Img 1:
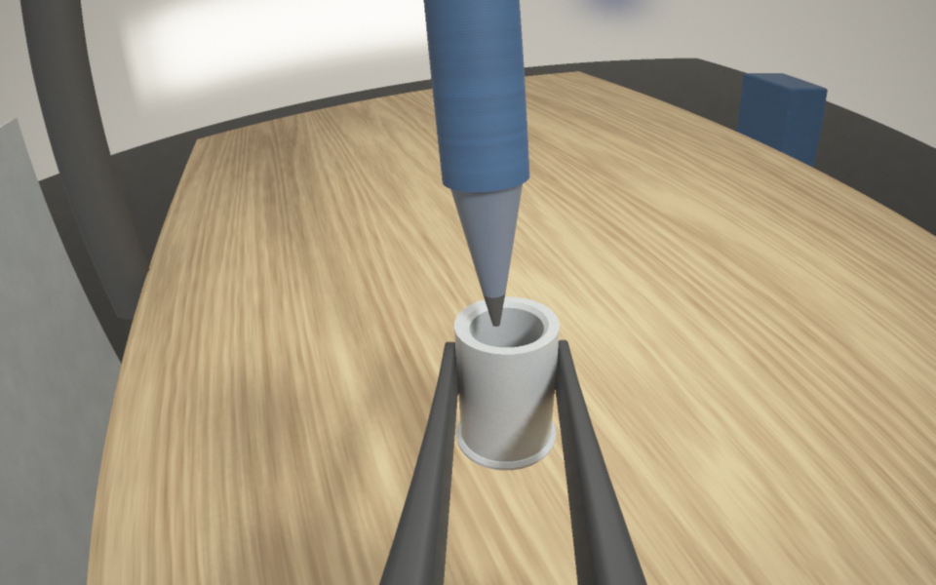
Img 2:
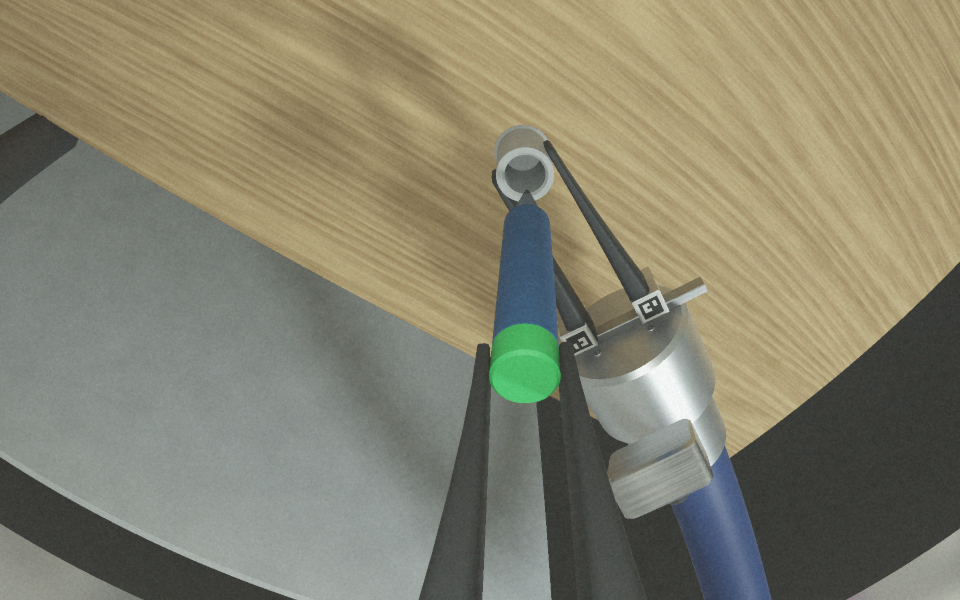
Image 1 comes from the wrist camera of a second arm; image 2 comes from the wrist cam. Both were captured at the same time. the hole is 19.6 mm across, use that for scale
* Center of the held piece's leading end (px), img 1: (496, 324)
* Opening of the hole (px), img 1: (506, 323)
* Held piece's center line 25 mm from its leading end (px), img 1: (489, 231)
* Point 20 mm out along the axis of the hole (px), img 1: (506, 253)
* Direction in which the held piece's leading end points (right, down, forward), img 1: [0.08, 0.87, 0.49]
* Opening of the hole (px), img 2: (525, 175)
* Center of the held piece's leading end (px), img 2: (527, 191)
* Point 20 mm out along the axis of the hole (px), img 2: (526, 189)
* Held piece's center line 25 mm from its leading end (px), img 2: (527, 212)
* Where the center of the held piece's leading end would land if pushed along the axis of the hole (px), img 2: (526, 188)
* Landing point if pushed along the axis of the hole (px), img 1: (496, 337)
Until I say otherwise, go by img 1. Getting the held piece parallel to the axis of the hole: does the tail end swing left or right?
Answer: Right
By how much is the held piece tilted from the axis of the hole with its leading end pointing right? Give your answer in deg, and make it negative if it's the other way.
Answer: +2.6
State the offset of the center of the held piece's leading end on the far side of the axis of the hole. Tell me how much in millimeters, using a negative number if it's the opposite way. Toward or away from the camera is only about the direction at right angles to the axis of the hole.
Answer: -6.4
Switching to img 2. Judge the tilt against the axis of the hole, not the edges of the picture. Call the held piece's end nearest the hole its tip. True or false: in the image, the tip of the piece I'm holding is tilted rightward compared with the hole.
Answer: True
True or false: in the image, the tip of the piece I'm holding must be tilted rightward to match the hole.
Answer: False
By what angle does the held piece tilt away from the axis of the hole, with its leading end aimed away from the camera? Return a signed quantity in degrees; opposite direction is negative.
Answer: -1.2
